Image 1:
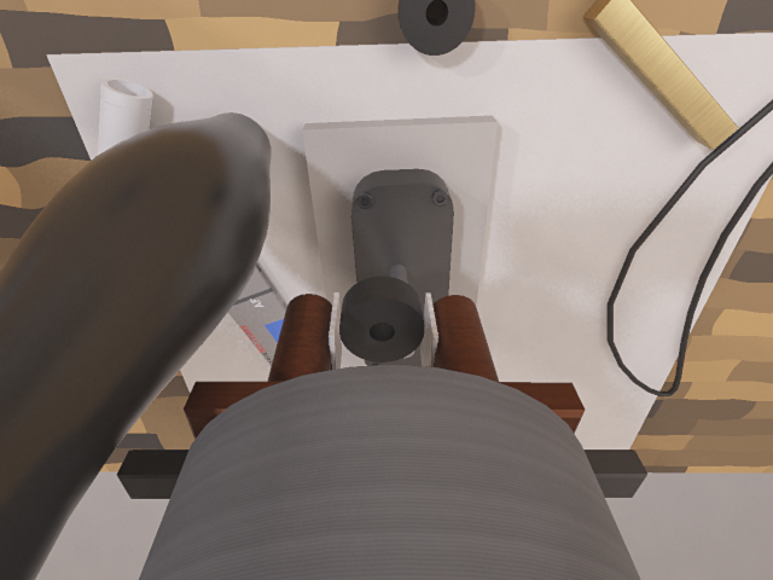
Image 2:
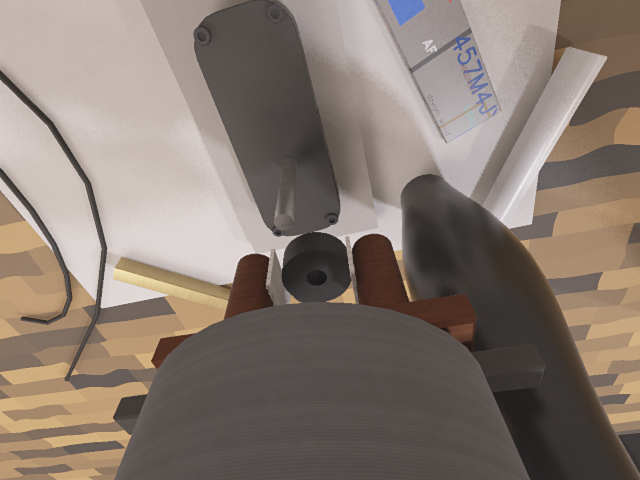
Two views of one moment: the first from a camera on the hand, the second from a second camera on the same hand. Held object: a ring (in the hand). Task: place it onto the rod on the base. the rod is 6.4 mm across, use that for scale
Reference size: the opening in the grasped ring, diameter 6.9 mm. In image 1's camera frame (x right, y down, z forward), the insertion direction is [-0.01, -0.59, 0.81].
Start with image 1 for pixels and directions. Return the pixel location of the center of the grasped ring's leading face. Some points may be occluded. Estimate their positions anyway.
(381, 308)

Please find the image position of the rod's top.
(404, 350)

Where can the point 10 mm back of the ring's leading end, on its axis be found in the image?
(382, 331)

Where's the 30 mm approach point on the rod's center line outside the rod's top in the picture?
(410, 432)

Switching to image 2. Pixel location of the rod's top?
(283, 222)

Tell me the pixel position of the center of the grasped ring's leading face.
(316, 258)

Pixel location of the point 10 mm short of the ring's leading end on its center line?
(316, 277)

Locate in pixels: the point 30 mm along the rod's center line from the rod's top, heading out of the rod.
(276, 285)

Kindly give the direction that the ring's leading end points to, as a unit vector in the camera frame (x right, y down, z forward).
[-0.01, -0.59, 0.81]

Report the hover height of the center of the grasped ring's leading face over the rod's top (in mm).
0.1

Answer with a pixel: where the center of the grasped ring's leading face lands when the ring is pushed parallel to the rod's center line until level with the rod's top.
(316, 258)

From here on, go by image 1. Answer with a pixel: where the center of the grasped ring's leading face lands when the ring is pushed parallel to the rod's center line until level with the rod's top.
(381, 308)

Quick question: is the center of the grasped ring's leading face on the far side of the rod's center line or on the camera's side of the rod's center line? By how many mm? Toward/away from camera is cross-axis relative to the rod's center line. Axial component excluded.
17.4 mm to the camera's side

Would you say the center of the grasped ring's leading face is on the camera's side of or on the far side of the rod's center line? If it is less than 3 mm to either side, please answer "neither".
Camera's side

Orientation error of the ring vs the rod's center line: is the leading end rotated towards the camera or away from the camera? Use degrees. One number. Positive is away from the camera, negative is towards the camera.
0

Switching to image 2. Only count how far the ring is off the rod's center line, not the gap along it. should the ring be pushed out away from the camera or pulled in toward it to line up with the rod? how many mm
pulled in toward the camera, 14.5 mm

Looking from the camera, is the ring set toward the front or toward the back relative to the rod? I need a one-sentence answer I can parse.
It is set toward the back.
